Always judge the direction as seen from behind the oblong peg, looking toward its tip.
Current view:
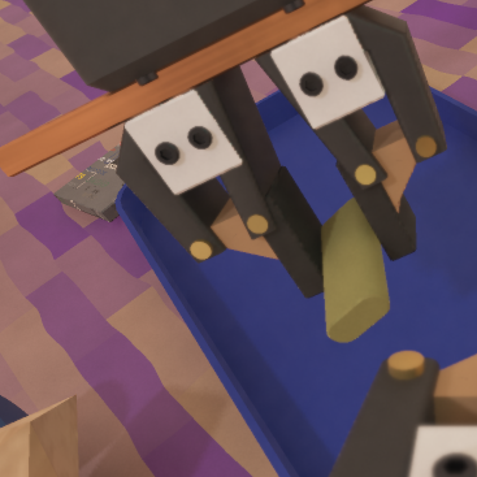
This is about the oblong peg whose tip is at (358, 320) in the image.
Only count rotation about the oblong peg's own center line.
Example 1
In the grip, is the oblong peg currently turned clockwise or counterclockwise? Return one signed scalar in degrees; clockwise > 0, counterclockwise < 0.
+20
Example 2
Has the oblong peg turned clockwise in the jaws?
yes
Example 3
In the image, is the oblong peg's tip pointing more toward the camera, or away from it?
toward
